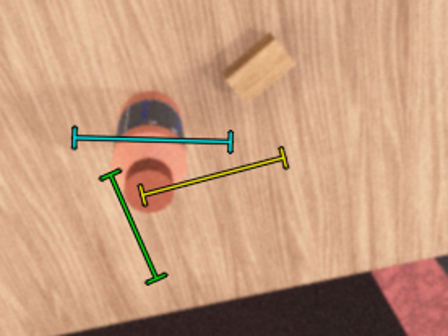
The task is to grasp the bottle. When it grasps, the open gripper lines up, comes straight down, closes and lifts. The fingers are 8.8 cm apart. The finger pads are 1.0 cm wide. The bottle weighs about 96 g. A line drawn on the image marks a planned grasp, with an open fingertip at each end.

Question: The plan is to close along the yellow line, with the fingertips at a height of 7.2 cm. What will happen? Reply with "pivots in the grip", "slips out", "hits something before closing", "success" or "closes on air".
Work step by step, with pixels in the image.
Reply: Open fingertips: (142, 195) and (283, 157)
Way in: a finger hits the bottle at (139, 195).
Answer: hits something before closing
